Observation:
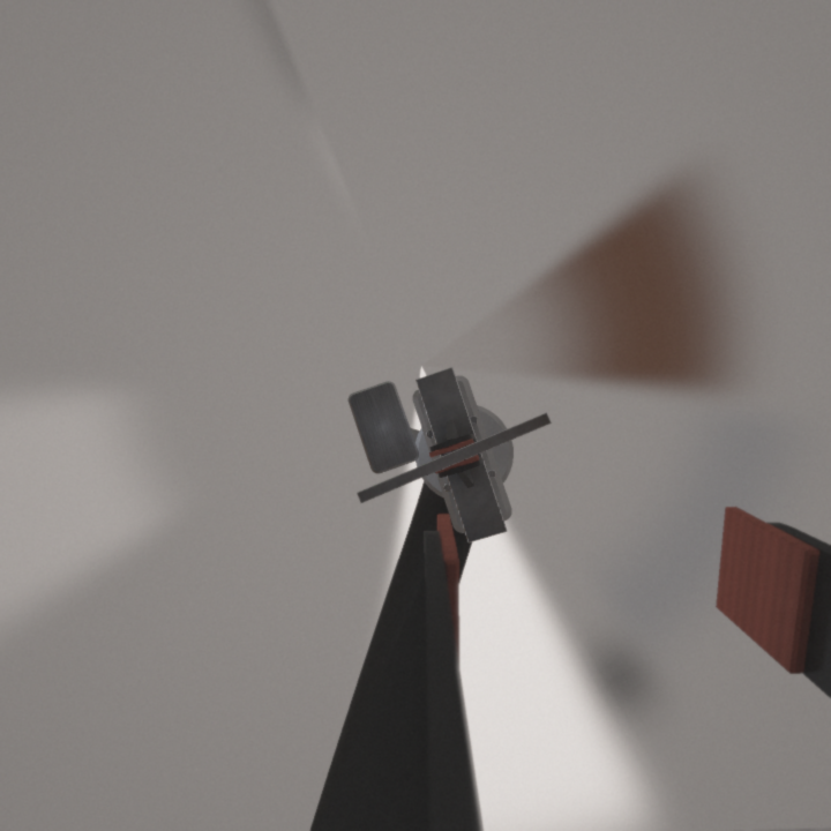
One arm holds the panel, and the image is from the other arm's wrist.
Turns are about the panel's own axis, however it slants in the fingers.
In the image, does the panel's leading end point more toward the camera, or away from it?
Toward

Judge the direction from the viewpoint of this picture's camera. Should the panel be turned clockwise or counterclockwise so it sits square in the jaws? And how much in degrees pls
5° clockwise

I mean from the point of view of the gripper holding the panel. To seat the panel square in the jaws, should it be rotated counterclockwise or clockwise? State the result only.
Counterclockwise

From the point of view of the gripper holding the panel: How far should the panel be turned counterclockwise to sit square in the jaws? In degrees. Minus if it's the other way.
5
